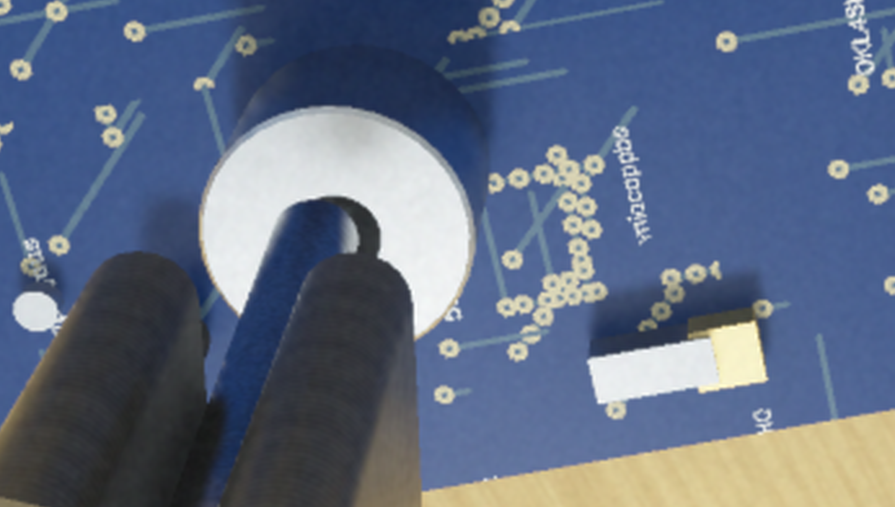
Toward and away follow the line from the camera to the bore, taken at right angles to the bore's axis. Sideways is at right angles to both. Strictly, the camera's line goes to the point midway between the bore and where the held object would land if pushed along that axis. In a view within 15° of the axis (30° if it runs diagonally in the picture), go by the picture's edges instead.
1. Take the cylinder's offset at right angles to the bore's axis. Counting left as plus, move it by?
-1.4 mm

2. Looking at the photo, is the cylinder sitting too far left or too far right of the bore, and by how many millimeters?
Too far left, 1.4 mm

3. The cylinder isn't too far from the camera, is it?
No, it isn't.

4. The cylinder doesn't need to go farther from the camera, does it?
Yes, it does.

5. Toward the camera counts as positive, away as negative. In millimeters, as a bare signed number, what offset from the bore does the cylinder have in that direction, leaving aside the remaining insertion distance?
3.7

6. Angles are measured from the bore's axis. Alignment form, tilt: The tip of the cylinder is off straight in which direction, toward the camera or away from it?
The tip is off straight by 3° toward the camera.
